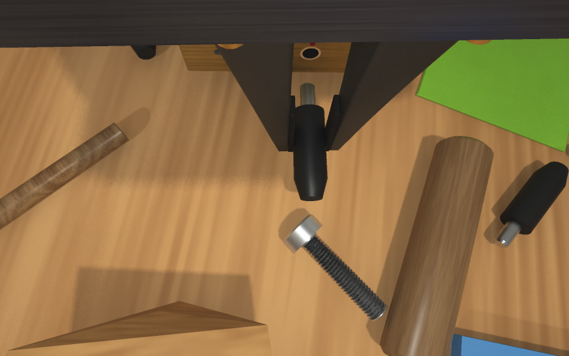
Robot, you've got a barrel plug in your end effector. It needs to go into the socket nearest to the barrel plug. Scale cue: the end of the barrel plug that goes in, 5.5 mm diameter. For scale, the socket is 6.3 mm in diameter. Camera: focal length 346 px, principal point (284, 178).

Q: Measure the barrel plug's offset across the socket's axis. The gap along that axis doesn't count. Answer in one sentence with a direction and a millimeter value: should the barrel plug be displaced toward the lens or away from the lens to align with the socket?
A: It should be displaced 1.0 mm toward the lens.
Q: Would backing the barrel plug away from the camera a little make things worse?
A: Yes
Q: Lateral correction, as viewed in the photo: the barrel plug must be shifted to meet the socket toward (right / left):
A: Right
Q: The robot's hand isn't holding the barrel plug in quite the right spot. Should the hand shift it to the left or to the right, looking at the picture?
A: It should shift it to the right.
